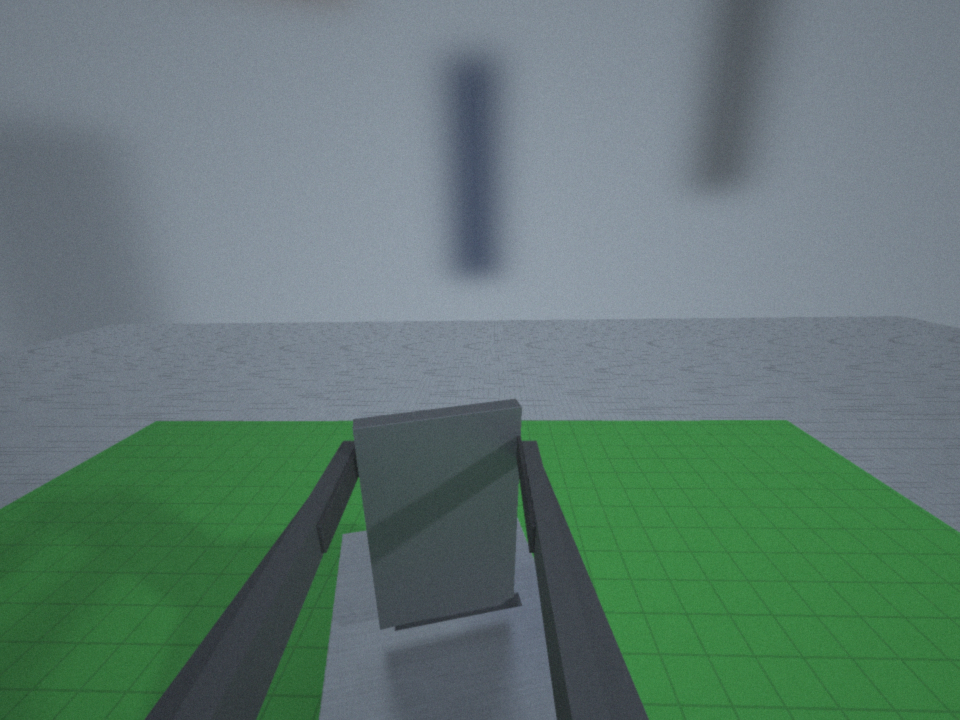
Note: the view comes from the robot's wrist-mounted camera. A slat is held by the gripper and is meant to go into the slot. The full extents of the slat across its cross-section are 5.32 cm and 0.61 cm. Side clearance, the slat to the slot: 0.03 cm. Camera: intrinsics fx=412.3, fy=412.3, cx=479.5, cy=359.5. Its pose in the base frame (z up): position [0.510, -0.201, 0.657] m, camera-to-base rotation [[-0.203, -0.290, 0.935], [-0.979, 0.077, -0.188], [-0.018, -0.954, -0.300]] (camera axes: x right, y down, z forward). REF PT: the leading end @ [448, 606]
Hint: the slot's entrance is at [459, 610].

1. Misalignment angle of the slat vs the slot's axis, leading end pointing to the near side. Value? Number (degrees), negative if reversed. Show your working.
Leading end at [448, 606]
50 mm back along its center line: [443, 507]
If it were straight, that would be at [443, 507]
The difference has a component of 0.0 px to the far side
At about 2.01 px/mm, that's 0.0 / 2.01 = 0.0 mm
Its back end leans asin(0.0 / 50) = 0° that way
So: 0

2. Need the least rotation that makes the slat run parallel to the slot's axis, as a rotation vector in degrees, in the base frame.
[0, 0, 0]

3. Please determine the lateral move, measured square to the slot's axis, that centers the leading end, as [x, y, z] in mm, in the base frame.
[5.1, -5.1, 0.5]

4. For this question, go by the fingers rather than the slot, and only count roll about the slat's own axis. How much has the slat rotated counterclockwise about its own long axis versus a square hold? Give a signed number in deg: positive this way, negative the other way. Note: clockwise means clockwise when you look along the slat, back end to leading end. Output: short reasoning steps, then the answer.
Across its leading end, its midline runs from [379, 622] to [511, 590]
Square in the fingers, that would run from [381, 606] to [514, 606]
So it's rolled about 15° counterclockwise
So: 15

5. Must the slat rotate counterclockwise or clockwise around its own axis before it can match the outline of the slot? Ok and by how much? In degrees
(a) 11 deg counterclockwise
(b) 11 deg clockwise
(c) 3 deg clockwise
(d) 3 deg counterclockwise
c

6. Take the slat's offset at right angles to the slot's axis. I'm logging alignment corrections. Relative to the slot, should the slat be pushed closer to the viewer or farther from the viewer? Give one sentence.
It should be pushed farther from the viewer.

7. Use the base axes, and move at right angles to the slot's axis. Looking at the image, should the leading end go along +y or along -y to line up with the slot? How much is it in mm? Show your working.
Move right ≈ 4.5 mm, along [-0.11, -0.99, -0.01]
Move to the far side ≈ 5.7 mm, along [0.99, -0.11, 0.09]
y: 4.5 × -0.99 + 5.7 × -0.11 = -5.1 mm
So: -y, 5.1 mm

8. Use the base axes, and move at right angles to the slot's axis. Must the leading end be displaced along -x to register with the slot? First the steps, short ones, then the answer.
Move right ≈ 4.5 mm, along [-0.11, -0.99, -0.01]
Move to the far side ≈ 5.7 mm, along [0.99, -0.11, 0.09]
x: 4.5 × -0.11 + 5.7 × 0.99 = 5.1 mm
So: No

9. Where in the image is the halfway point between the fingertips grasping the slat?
[441, 447]

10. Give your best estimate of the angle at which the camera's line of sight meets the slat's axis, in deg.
37 deg

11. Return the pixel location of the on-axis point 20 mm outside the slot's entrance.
[458, 576]

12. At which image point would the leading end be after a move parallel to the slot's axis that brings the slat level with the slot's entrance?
[448, 624]
